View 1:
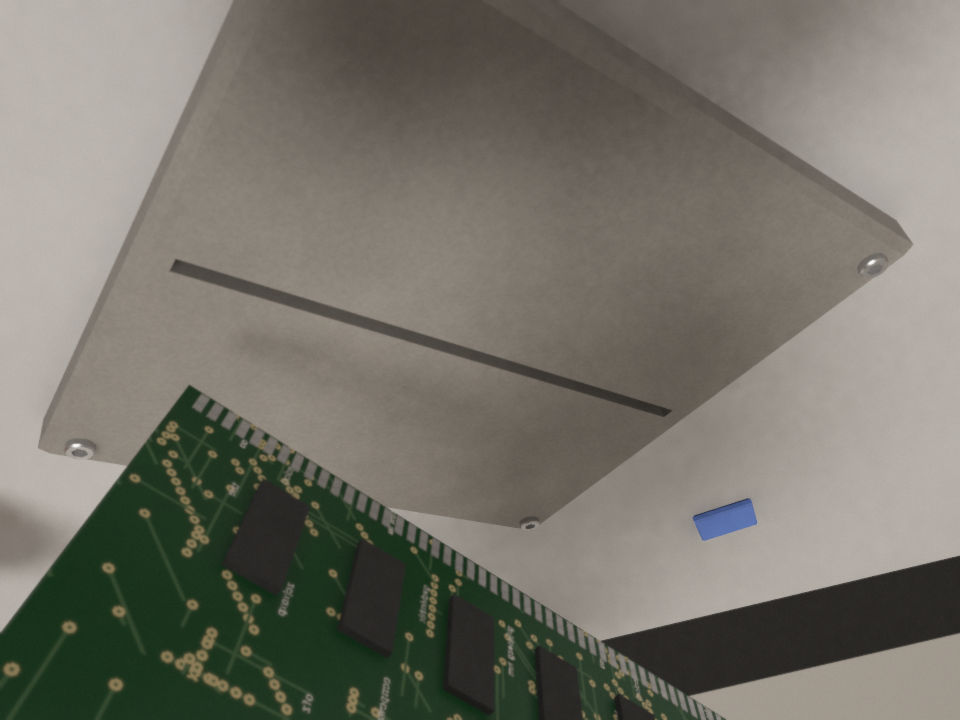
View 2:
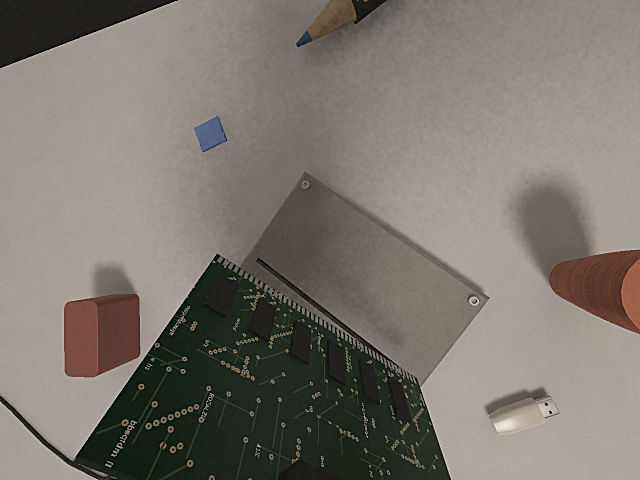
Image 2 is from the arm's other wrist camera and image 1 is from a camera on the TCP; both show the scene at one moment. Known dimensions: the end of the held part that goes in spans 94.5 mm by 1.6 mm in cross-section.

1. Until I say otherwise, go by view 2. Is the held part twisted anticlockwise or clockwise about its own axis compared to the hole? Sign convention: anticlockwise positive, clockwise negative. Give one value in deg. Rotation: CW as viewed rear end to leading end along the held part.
-4.9
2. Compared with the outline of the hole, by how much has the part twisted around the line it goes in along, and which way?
Clockwise, 4.9°.
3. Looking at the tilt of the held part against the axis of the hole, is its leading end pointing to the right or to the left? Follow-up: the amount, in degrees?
left, 9.0°
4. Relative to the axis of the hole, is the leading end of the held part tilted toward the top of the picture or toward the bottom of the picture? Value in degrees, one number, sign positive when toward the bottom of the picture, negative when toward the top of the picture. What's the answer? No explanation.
-27.5
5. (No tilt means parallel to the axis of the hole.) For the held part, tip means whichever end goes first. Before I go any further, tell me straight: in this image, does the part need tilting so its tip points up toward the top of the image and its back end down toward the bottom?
No
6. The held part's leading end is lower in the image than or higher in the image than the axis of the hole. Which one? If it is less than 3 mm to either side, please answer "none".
higher
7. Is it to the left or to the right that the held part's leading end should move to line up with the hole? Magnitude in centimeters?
left, 0.40 cm
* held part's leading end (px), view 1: x=483, y=572
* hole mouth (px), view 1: x=470, y=354
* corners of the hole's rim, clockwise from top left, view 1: x=188, y=262, x=667, y=408, x=658, y=415, x=181, y=274
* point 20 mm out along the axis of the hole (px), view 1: x=492, y=459
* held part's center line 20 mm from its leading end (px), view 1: x=481, y=686
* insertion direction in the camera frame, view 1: [-0.17, -0.78, 0.60]
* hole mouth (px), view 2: x=330, y=316
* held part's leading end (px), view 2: x=326, y=323
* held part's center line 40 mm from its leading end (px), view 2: x=327, y=430
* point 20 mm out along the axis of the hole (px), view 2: x=323, y=326
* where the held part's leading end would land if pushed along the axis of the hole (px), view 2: x=338, y=306
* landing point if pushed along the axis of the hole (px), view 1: x=447, y=375
